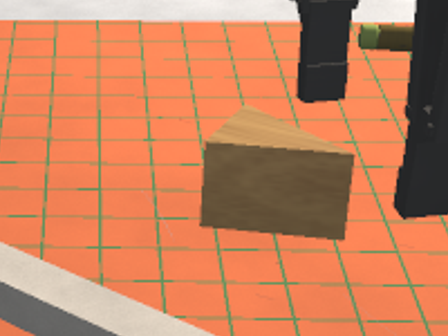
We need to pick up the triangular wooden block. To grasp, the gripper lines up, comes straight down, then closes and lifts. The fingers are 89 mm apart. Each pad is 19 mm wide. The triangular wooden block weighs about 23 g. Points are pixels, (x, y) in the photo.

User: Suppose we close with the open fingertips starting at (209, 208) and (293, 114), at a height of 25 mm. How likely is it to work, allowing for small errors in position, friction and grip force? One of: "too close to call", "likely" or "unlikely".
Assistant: likely
